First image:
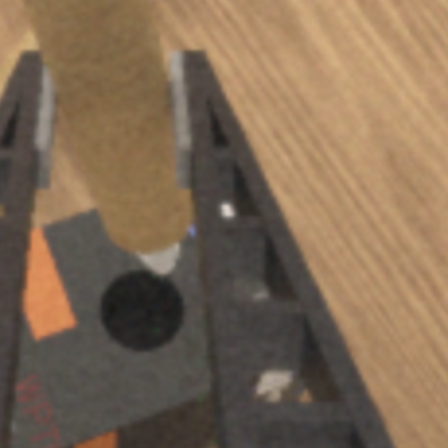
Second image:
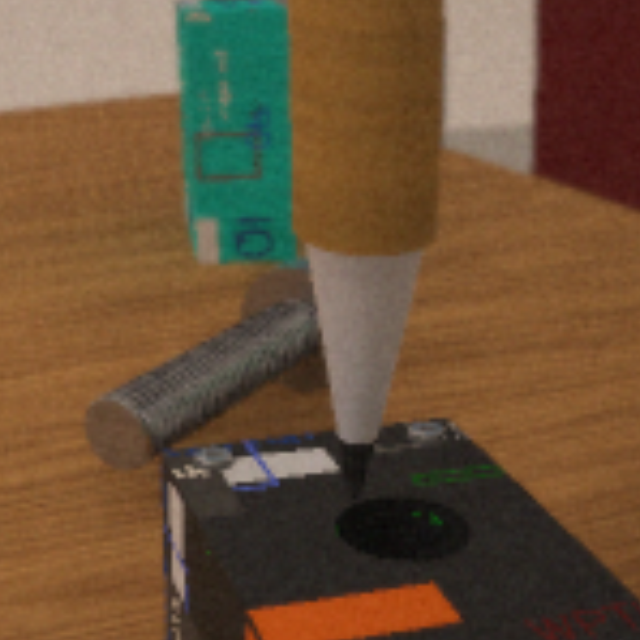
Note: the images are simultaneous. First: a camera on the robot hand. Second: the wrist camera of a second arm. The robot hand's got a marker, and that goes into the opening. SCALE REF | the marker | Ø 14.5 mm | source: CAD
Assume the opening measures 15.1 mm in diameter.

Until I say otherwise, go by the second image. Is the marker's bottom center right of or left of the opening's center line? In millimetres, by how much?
Left, 6 mm

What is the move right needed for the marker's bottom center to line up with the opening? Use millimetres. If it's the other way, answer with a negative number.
6

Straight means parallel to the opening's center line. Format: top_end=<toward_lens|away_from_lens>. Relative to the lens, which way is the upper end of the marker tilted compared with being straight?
top_end=toward_lens

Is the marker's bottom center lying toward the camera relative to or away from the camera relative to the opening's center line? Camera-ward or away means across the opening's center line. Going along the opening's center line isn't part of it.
Away

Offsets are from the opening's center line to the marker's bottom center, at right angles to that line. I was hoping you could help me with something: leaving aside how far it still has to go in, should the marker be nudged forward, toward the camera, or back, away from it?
forward
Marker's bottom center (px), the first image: (166, 277)
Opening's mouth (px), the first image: (142, 309)
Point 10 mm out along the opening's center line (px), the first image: (143, 291)
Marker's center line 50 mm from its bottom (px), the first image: (135, 165)
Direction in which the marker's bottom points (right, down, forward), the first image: [0.13, 0.51, 0.85]
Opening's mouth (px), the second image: (403, 527)
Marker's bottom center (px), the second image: (354, 495)
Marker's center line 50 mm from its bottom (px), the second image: (366, 54)
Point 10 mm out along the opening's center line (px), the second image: (408, 444)
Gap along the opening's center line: 2 mm
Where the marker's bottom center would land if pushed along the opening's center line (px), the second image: (353, 507)
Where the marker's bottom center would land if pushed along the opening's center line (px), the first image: (166, 280)
